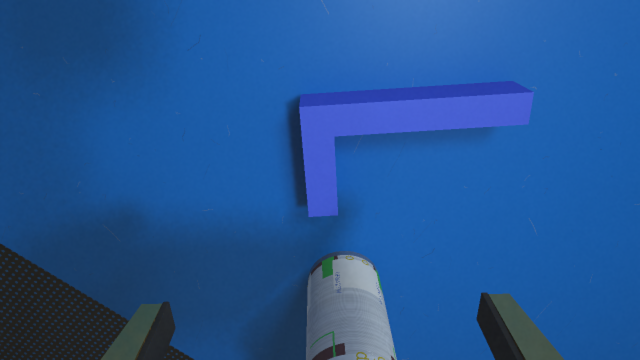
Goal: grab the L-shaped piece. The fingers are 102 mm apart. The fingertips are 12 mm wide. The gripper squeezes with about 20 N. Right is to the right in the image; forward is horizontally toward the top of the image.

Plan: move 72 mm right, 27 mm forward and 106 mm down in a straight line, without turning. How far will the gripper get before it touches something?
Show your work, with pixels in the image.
Path of the gripper's tip: (325, 310) to (456, 128)
Height above the table: 139 mm to 33 mm
Nothing is in the way.
Answer: All the way
